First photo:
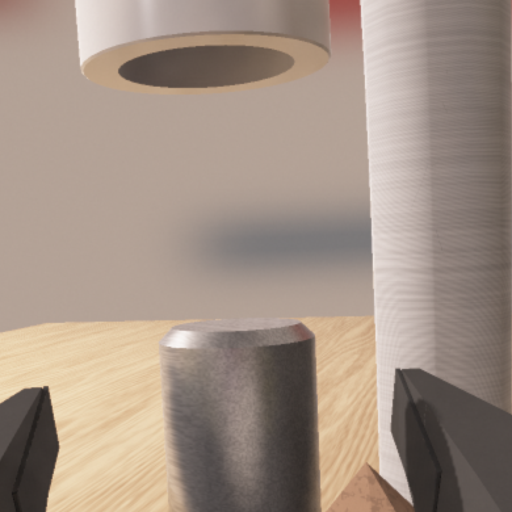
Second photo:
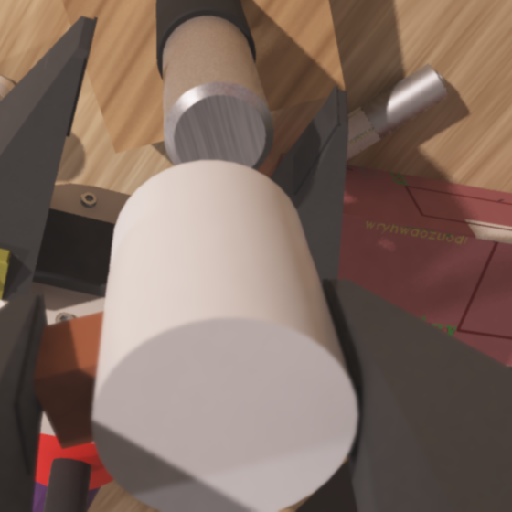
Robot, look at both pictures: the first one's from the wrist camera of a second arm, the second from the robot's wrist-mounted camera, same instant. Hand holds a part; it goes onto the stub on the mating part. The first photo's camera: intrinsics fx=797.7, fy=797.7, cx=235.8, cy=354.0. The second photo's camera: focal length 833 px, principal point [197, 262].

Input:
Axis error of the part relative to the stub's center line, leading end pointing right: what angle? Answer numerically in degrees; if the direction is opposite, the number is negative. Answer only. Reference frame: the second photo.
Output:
0
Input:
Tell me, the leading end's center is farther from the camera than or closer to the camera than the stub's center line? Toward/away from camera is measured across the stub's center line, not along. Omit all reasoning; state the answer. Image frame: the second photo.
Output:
Farther
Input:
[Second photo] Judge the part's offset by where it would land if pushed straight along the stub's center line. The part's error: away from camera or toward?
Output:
Away from the camera.
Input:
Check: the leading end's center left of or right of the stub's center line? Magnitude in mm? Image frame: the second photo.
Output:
Left, 4.8 mm
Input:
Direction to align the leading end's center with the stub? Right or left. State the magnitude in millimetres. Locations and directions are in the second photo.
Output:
Right, 4.8 mm
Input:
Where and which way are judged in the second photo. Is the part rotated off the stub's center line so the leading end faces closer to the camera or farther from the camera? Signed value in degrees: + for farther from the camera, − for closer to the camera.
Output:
1
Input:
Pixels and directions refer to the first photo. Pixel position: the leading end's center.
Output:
[206, 68]
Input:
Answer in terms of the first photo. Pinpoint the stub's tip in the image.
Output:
[236, 324]
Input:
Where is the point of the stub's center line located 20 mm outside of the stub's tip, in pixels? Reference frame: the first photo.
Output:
[229, 183]
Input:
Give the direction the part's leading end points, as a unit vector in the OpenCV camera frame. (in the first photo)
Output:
[0.06, 0.99, 0.12]
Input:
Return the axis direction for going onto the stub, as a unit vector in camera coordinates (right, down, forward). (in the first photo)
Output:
[0.05, 0.99, 0.14]
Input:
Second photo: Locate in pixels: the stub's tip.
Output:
[219, 138]
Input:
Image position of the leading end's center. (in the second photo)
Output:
[208, 247]
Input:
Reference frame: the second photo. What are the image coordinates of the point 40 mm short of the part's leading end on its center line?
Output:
[222, 397]
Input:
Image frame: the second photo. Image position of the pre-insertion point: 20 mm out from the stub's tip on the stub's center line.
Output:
[226, 181]
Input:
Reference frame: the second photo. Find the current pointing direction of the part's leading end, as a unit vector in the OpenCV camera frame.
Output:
[-0.03, -0.50, 0.86]
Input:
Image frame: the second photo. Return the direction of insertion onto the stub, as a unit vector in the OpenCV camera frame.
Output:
[-0.04, -0.52, 0.85]
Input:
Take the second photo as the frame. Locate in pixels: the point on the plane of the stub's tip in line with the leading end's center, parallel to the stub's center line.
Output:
[199, 163]
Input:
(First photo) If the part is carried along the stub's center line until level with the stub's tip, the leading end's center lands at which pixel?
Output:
[220, 329]
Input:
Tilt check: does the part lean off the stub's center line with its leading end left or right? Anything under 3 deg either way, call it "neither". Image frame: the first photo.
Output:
neither
